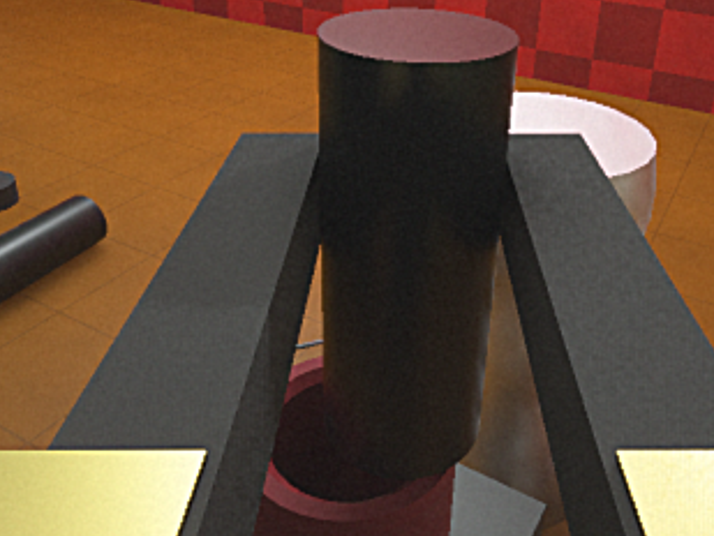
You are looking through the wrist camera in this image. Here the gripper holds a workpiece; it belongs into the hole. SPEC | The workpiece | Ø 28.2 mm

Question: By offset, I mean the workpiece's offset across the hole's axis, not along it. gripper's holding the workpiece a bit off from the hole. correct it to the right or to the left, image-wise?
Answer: to the left
